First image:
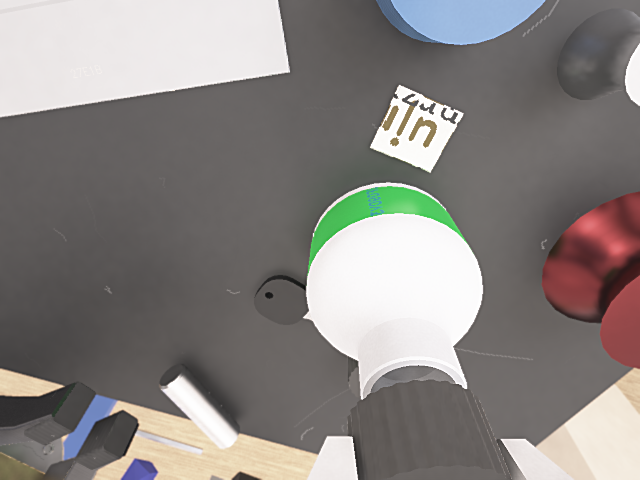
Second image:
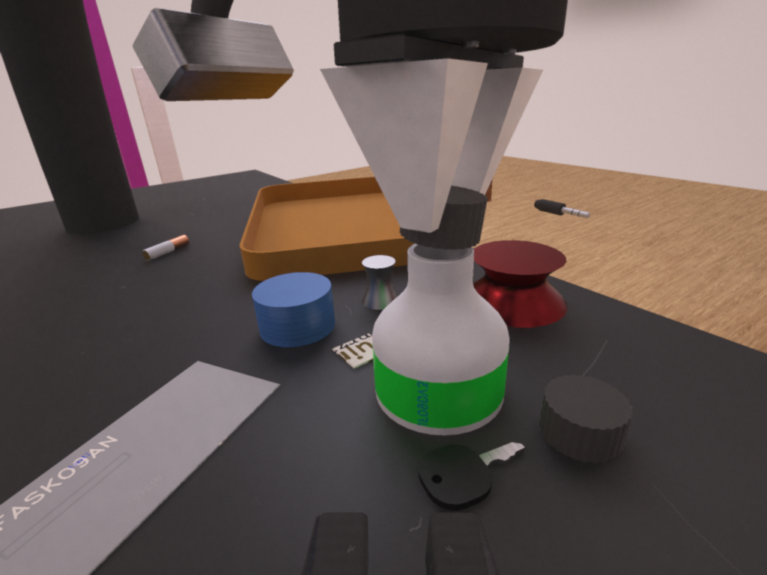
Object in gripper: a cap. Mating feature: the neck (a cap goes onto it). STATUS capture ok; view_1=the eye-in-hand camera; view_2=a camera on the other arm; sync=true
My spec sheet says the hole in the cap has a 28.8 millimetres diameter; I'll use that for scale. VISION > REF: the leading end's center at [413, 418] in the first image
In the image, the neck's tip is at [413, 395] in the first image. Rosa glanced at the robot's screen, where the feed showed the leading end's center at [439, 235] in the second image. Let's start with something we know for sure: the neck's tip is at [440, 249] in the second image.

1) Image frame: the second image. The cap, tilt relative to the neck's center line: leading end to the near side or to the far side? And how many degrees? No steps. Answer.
near side, 1°

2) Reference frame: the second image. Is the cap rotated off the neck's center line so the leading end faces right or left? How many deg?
left, 7°

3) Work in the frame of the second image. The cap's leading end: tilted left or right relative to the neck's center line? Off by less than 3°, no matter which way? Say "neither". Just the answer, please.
left

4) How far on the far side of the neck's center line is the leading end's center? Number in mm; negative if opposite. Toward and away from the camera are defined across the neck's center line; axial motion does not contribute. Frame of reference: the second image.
-1.2
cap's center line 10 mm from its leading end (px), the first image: [423, 462]
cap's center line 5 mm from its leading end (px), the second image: [441, 223]
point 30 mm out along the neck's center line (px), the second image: [441, 177]
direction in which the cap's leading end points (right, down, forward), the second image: [-0.07, 0.90, 0.43]
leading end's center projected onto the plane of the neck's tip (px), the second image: [439, 250]
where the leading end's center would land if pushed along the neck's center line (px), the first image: [408, 395]

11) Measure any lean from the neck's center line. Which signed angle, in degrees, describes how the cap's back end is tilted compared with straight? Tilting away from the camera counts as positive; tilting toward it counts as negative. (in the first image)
+6°

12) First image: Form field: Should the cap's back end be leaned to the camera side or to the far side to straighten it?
The back end should be leaned 6° to the camera side.

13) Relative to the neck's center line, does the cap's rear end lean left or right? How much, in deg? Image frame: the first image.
right, 2°

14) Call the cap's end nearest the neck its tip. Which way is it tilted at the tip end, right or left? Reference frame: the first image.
left
